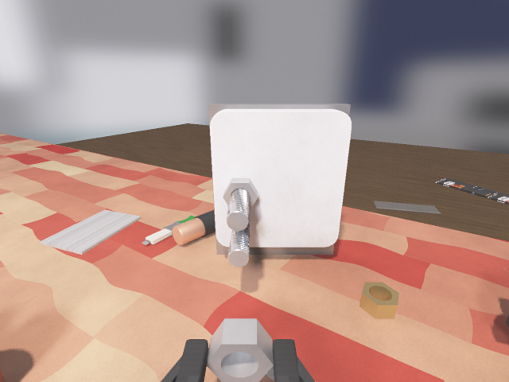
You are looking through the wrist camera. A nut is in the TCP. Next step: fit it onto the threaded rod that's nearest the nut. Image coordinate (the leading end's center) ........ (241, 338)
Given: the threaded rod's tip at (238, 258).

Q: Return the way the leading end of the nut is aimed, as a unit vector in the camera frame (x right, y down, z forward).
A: [0.00, -0.39, 0.92]
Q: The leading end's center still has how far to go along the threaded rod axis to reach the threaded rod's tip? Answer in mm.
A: 55 mm
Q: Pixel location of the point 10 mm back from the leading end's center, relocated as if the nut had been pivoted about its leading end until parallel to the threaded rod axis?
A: (239, 363)
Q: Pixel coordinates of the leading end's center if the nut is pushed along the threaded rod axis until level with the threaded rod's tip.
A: (245, 252)
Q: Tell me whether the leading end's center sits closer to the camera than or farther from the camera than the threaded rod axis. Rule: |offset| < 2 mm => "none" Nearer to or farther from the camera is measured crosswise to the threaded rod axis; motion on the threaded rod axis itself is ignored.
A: Closer
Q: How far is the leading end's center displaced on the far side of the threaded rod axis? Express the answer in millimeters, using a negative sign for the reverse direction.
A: -4
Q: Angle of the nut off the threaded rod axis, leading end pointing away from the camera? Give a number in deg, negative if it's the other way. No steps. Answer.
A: -2
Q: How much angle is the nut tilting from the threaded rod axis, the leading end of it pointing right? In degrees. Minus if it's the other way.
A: 0
